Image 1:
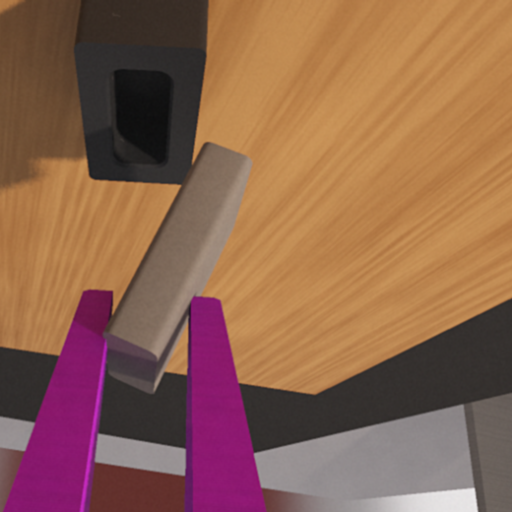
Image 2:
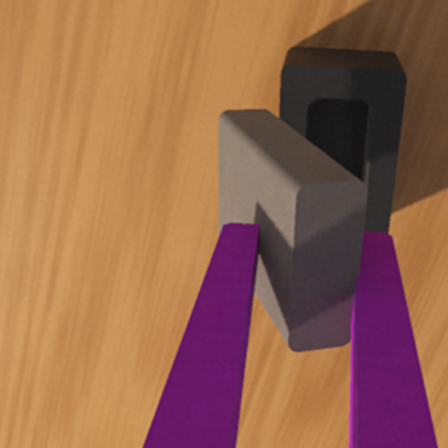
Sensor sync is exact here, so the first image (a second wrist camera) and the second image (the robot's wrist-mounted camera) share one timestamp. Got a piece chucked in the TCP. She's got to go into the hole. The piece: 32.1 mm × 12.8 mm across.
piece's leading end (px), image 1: (219, 189)
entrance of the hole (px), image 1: (139, 124)
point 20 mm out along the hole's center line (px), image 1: (134, 186)
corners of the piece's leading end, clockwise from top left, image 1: (203, 139), (254, 158), (232, 231), (191, 214)
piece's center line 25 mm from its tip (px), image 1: (180, 267)
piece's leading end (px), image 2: (244, 177)
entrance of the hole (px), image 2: (336, 167)
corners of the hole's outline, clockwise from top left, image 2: (310, 98), (372, 101), (360, 230), (303, 227)
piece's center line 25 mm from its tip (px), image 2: (276, 214)
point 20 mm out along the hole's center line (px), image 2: (337, 194)
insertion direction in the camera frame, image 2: [0.06, -0.47, 0.88]
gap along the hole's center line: 18.0 mm
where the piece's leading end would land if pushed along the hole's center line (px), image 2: (251, 154)
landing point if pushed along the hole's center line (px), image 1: (220, 133)
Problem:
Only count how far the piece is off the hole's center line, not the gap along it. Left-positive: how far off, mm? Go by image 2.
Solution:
22.1 mm
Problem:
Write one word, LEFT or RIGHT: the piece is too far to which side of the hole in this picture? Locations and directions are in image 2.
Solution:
LEFT
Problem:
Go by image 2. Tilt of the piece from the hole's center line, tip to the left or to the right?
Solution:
left
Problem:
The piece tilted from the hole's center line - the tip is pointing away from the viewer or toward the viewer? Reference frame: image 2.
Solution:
away
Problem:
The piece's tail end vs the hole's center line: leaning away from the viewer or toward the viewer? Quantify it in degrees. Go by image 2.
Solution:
3.3° toward
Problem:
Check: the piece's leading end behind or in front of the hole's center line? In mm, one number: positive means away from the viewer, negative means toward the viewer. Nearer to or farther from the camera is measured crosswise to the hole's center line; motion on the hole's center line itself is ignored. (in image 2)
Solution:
-0.1
